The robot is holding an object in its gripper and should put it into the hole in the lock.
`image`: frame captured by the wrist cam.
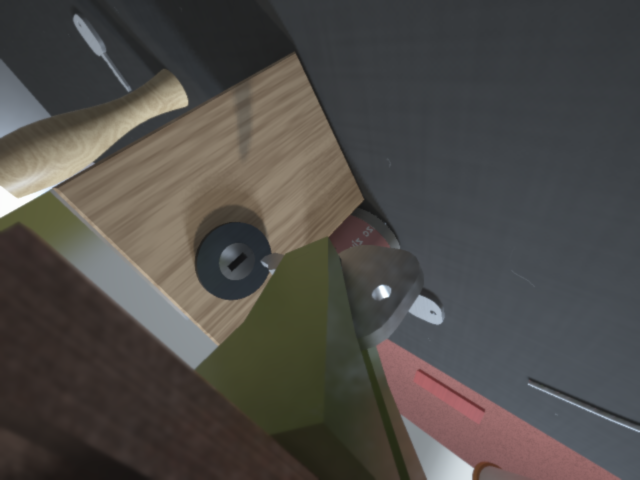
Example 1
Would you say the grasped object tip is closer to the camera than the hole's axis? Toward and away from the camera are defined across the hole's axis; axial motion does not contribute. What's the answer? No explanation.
no
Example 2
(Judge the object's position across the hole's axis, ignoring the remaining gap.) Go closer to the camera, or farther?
Closer.
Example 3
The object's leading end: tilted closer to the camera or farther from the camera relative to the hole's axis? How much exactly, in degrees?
0°
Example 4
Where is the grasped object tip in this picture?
[264, 261]
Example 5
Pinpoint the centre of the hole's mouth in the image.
[237, 261]
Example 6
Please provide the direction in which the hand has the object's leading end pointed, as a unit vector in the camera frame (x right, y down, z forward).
[-0.64, -0.10, 0.77]
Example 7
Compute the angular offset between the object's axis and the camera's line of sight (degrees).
31°
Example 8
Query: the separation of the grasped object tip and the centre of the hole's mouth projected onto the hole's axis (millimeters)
11.6 mm
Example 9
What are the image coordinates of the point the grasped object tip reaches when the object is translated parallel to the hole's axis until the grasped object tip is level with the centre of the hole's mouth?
[248, 256]
